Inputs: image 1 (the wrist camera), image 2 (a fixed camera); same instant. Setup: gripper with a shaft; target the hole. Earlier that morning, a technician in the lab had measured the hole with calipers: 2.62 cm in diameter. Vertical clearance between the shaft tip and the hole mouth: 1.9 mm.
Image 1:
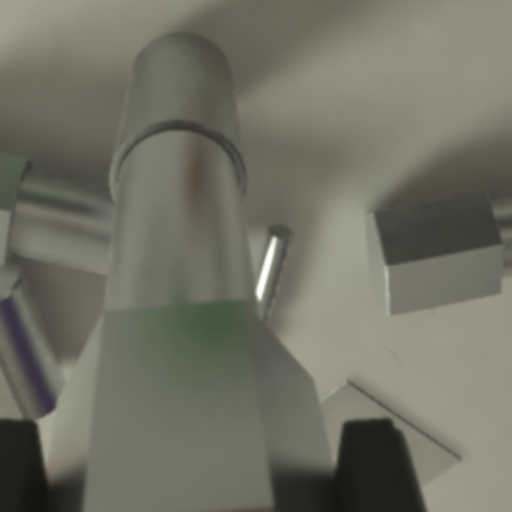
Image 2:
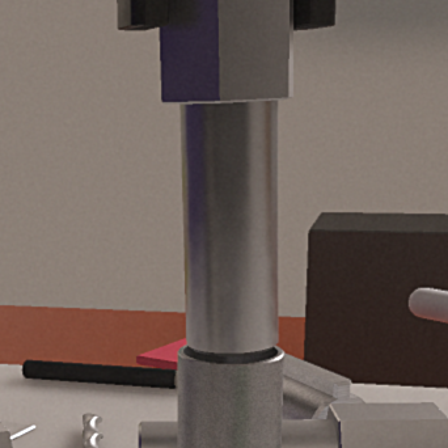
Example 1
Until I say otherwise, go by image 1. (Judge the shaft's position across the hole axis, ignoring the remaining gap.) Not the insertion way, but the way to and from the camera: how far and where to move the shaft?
1 mm farther from the camera
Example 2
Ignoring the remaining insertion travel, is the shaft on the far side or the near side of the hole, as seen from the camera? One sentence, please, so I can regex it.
It is on the near side.
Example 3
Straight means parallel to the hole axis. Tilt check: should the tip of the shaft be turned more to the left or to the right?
right
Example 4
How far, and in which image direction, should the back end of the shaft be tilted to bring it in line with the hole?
2° to the left
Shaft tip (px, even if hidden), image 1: (177, 182)
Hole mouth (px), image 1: (178, 183)
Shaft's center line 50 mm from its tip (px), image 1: (182, 329)
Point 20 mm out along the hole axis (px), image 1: (176, 231)
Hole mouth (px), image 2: (230, 351)
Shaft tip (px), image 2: (232, 345)
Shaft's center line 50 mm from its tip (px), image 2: (229, 157)
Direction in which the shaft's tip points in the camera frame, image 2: [0.04, 0.95, 0.31]
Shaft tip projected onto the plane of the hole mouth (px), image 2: (232, 352)
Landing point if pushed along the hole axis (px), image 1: (177, 178)
